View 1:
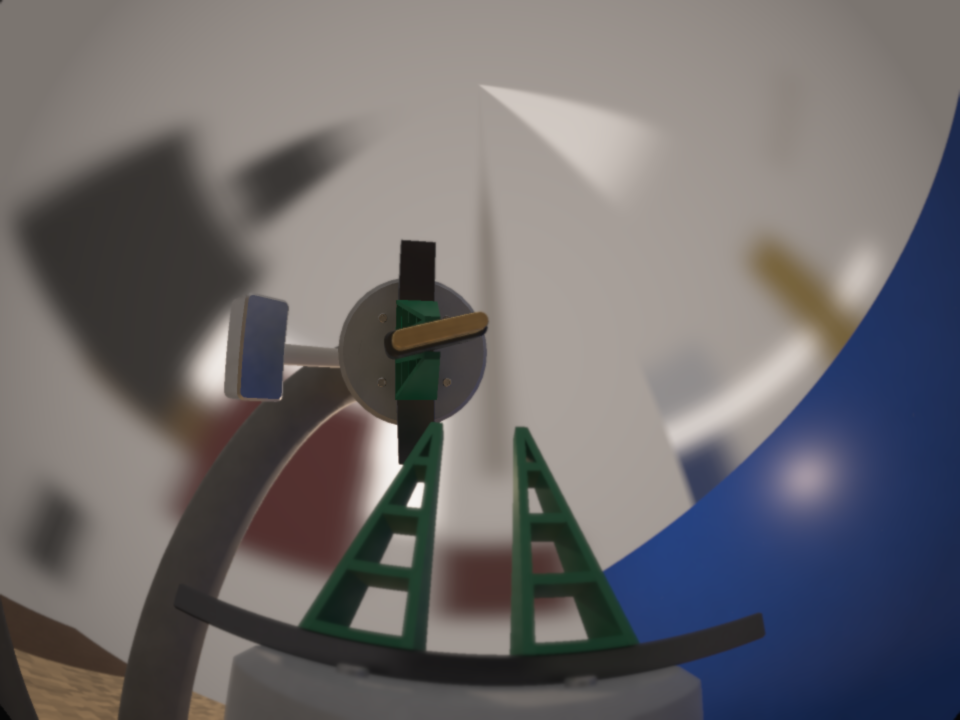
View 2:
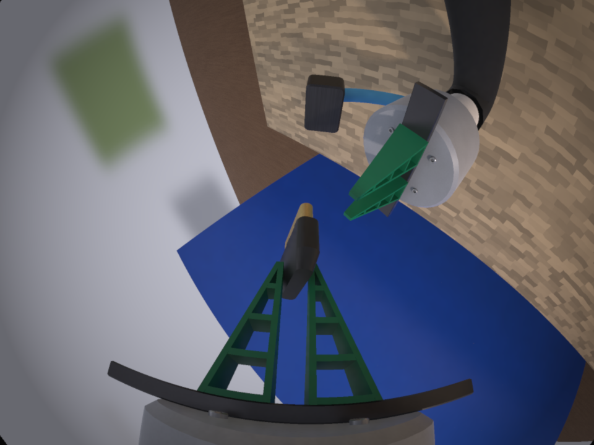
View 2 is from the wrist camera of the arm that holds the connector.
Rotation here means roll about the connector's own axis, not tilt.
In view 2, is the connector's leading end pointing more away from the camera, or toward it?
away
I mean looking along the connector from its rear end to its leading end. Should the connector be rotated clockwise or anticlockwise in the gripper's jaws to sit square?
anticlockwise
